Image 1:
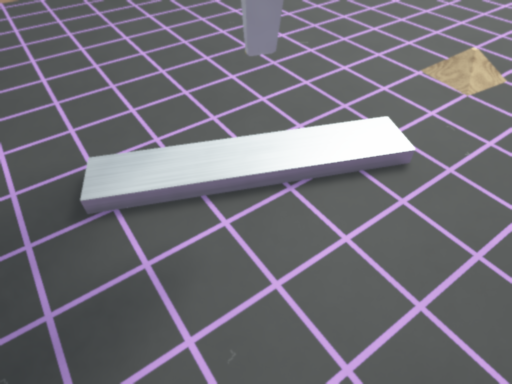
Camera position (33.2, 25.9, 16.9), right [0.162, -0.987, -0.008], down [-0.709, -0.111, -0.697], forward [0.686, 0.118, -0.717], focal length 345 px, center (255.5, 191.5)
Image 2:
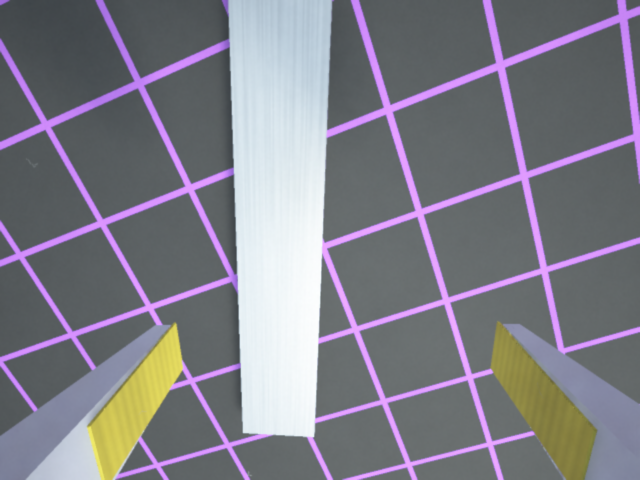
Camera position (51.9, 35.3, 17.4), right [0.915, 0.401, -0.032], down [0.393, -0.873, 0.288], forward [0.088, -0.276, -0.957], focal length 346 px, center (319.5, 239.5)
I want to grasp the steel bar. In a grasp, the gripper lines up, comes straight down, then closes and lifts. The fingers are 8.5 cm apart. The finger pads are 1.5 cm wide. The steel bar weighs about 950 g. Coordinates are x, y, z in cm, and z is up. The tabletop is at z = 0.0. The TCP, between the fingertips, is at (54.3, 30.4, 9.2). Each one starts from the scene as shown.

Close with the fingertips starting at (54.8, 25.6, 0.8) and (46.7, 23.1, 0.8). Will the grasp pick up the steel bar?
No

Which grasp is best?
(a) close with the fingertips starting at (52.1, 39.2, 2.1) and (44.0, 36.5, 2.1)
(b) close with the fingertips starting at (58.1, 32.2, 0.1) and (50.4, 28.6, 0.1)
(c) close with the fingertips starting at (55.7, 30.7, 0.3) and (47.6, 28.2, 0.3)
(c)

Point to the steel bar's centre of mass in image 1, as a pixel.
(253, 160)

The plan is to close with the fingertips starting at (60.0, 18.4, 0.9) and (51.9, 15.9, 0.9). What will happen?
The fingers miss it, and close on air.

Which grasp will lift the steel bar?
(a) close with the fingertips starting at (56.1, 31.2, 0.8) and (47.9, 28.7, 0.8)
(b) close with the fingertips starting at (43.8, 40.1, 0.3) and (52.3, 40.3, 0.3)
(a)

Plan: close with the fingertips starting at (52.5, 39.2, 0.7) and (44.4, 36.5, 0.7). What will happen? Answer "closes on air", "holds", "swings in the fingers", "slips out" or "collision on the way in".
swings in the fingers

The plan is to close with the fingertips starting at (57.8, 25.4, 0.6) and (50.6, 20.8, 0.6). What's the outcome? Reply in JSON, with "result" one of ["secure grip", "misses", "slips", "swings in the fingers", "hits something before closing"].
{"result": "swings in the fingers"}

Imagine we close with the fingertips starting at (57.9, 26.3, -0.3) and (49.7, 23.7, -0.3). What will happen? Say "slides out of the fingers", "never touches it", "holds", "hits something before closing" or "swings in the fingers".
hits something before closing

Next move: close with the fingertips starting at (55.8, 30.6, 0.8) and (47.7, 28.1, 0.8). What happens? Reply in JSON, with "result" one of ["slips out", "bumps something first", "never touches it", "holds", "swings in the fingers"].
{"result": "holds"}
